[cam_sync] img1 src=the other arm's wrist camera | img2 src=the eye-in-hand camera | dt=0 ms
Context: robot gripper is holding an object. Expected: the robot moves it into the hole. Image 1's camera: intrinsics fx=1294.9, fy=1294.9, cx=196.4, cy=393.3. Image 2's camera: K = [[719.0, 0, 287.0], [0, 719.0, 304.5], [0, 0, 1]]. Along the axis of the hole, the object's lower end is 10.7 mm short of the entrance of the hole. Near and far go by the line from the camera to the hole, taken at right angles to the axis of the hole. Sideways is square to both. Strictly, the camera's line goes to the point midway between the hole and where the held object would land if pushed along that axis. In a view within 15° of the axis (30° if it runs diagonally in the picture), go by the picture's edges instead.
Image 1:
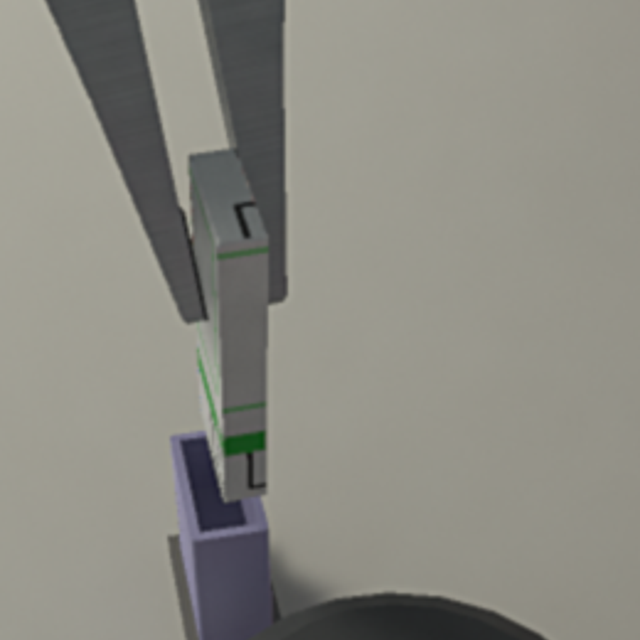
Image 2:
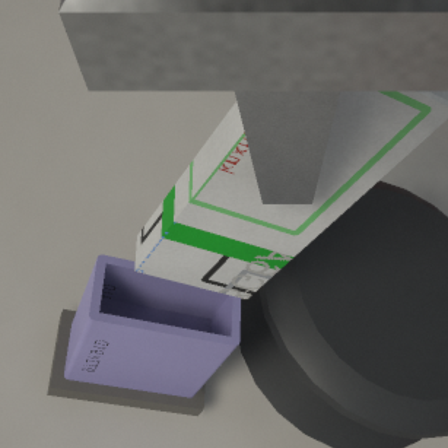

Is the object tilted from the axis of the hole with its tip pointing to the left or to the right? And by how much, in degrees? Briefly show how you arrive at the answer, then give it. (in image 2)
Tip at x=192, y=269
50 mm back along its center line: x=299, y=152
If it were straight, that would be at x=269, y=143
The difference has a component of 30.5 px to the right
At about 5.17 px/mm, that's 30.5 / 5.17 = 5.9 mm
Its upper end leans asin(5.9 / 50) = 7° that way, so its tip points to the left
=> left, 7°

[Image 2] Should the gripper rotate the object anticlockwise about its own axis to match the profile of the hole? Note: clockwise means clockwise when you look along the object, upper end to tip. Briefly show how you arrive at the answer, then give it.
Across its tip, its midline runs from x=137, y=254 to x=243, y=283
Matched to the hole, that would run from x=137, y=253 to x=243, y=284
So it's rolled about 2° anticlockwise
=> no

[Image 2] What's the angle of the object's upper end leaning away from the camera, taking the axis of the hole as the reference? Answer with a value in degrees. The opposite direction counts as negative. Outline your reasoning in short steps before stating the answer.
If it were straight, the object would be seen about 35° from end-on
It's seen about 39° from end-on
Its upper end leans 39 - 35 = 4° further from the camera, so its tip points nearer to the camera
=> 4

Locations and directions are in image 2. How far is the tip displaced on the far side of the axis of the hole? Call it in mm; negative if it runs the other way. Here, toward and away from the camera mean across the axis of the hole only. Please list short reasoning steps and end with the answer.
Image 2: tip at x=192, y=269, hole at x=169, y=300
Image 1: tip at x=232, y=452, hole at x=217, y=480
Let g be the gap along the axis, d the offset away from image 2's camera, and s the offset to the right in image 2
s ≈ 0.8 mm
In image 2 it looks 9.5 mm out along the axis: 0.52 g + 0.85 d = 9.5
In image 1 it looks 6.4 mm out along the axis: 0.73 g - 0.19 d - 0.65 s = 6.4
Solving: g = 10.7 mm, d = 4.6 mm
=> 4.6

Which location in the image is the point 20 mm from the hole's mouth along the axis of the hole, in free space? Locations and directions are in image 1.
x=212, y=418

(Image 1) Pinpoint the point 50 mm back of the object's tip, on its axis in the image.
x=229, y=299

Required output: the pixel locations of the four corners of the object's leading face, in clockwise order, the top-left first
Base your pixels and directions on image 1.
x=203, y=412, x=238, y=406, x=263, y=495, x=226, y=501

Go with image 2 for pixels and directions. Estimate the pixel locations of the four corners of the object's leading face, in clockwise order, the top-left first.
x=138, y=239, x=243, y=268, x=243, y=298, x=136, y=270

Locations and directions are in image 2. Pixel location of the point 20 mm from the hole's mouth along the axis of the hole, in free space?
x=192, y=262

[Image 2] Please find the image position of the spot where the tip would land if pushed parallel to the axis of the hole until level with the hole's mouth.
x=180, y=289

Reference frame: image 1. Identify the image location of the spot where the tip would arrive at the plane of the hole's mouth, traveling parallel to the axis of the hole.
x=234, y=484
